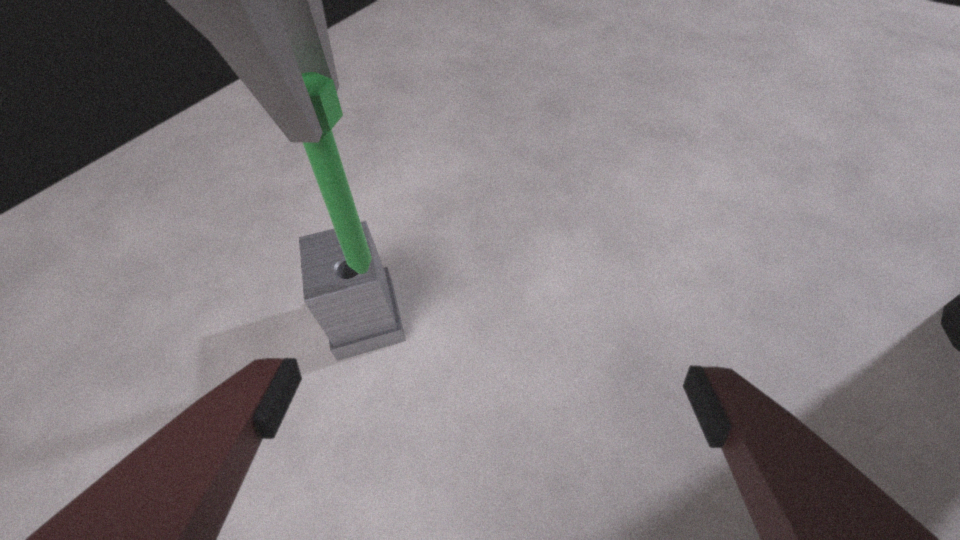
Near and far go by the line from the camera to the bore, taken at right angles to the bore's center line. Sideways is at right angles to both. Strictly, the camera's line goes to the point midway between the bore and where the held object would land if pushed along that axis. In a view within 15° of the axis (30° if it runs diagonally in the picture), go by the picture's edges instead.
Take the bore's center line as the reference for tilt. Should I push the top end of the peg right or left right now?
Left
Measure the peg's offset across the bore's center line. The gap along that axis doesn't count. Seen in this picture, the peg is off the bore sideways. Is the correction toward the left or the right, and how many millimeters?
Toward the left, 5.2 mm
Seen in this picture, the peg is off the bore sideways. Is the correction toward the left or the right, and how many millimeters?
Toward the left, 5.2 mm
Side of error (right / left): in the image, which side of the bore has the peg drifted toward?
Right
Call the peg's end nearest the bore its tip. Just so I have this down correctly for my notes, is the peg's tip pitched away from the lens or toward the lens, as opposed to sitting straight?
Toward
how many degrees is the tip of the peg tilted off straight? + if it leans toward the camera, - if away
+6.2°
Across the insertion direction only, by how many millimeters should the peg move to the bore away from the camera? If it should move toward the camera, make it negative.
+12.2 mm
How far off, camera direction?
12.2 mm too close to the camera.
